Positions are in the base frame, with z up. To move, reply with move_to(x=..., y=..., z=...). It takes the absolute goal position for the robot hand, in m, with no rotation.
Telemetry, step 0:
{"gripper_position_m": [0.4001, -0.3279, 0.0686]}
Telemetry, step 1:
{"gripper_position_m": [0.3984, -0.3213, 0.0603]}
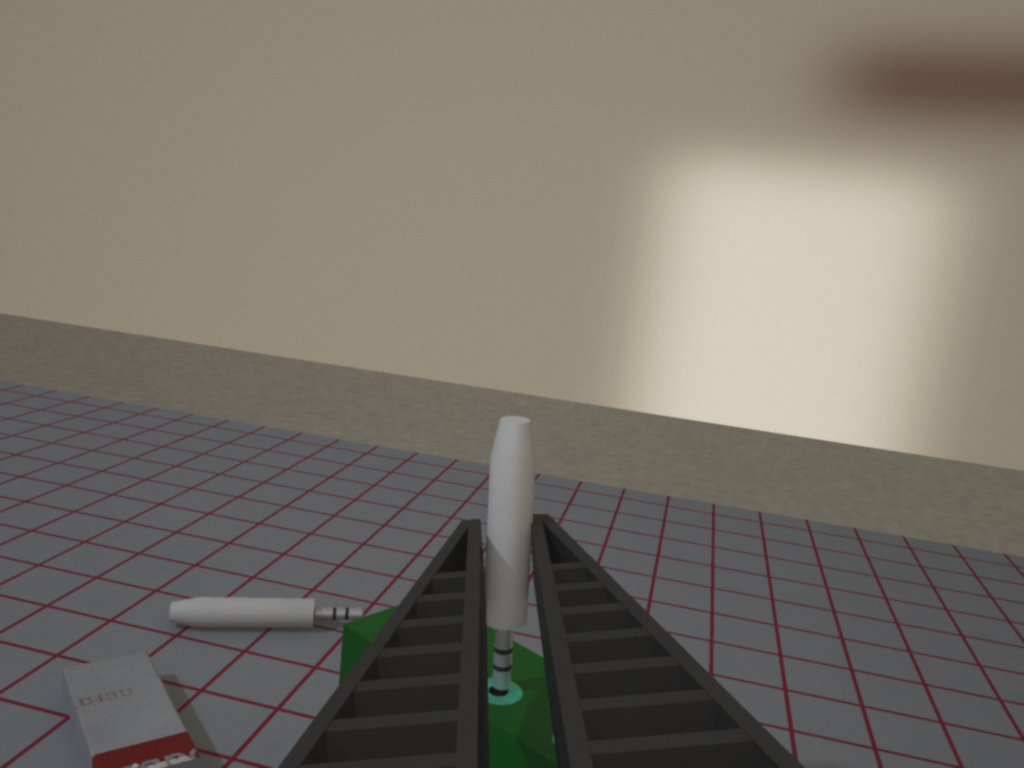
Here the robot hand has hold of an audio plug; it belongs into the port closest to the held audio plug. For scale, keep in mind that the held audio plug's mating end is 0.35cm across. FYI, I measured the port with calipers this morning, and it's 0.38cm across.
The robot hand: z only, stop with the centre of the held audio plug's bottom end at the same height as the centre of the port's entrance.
move_to(x=0.3984, y=-0.3213, z=0.0601)
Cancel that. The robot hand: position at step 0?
[0.4001, -0.3279, 0.0686]
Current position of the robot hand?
[0.3984, -0.3213, 0.0603]
